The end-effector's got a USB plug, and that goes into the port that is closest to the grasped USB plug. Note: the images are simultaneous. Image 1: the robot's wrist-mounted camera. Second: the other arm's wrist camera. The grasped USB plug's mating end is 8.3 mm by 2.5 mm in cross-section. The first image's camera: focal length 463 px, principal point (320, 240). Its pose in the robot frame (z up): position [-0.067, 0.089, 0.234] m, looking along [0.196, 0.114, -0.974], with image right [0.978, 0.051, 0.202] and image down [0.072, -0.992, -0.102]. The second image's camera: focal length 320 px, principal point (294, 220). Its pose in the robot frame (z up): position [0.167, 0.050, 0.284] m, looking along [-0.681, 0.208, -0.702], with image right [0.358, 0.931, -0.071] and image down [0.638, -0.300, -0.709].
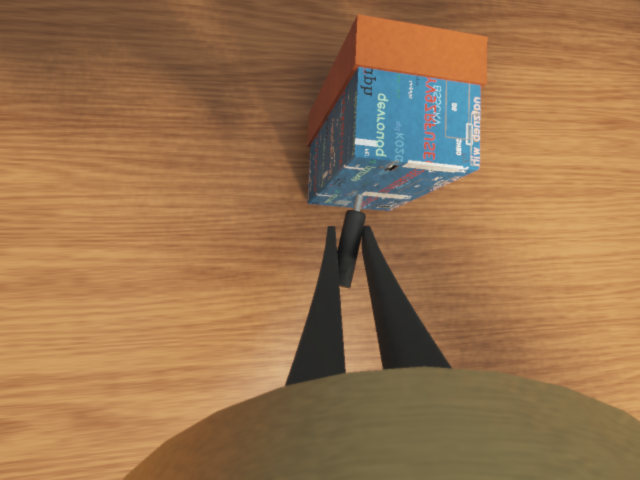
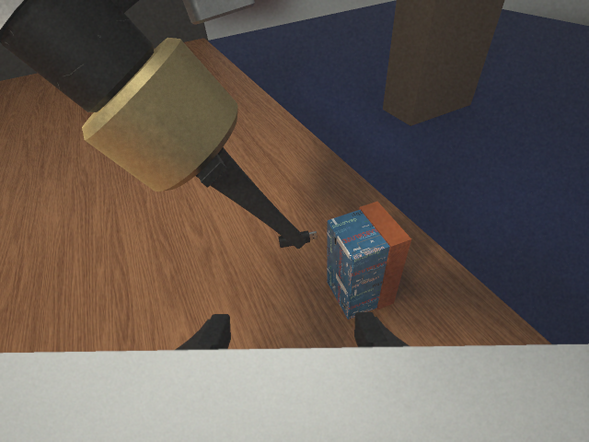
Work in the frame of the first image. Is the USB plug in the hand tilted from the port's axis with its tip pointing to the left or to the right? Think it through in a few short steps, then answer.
Tip at (359, 196)
30 mm back along its center line: (343, 272)
If it were straight, that would be at (356, 274)
The difference has a component of 13.2 px to the left
At about 2.67 px/mm, that's 13.2 / 2.67 = 4.9 mm
Its rear end leans asin(4.9 / 30) = 9° that way, so its tip points to the right
Answer: right
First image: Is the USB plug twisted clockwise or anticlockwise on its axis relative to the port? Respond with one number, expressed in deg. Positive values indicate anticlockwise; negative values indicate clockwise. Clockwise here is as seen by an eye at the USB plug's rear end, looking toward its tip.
12
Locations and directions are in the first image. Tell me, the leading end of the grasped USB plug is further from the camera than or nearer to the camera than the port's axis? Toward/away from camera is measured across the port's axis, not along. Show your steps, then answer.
The first image: tip at (359, 196), port at (391, 167)
The second image: tip at (316, 234), port at (335, 240)
Let g be the gap along the axis, d the offset away from the first image's camera, and s the offset to the right in the first image
s ≈ -11.8 mm
In the first image it looks 10.9 mm out along the axis: 0.96 g + 0.27 d + 0.01 s = 10.9
In the second image it looks -10.7 mm across the axis (down is positive): 0.83 d + 0.55 s = -10.7
Solving: g = 12.9 mm, d = -5.1 mm
Answer: nearer
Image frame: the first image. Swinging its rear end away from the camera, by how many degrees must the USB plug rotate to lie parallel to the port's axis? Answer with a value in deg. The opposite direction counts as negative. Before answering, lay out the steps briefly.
If it were straight, the USB plug would be seen about 78° from end-on
It's seen about 75° from end-on
Its rear end leans 78 - 75 = 3° nearer to the camera, so its tip points further from the camera
Answer: 3
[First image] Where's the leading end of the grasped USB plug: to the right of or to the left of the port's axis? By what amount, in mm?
left, 11.8 mm
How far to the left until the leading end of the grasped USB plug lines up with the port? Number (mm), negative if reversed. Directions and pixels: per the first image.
-11.8
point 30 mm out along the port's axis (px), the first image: (388, 243)
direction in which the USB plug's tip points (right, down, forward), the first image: [0.22, -0.97, 0.14]
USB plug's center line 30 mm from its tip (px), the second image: (284, 241)
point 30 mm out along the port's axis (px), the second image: (304, 251)
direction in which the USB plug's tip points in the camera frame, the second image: [0.98, -0.19, 0.09]
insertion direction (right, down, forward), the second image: [0.93, -0.30, 0.21]
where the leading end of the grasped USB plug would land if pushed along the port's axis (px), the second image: (329, 230)
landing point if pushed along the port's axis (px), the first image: (360, 163)
